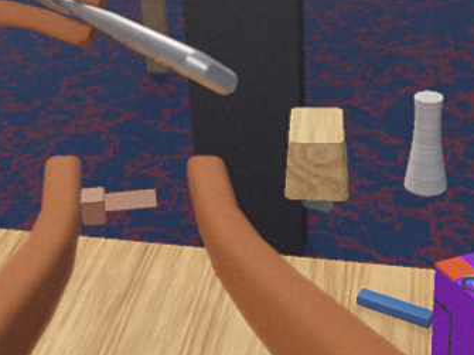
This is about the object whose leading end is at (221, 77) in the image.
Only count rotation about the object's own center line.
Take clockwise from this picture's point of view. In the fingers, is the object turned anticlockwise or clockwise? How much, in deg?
Clockwise, 14 deg
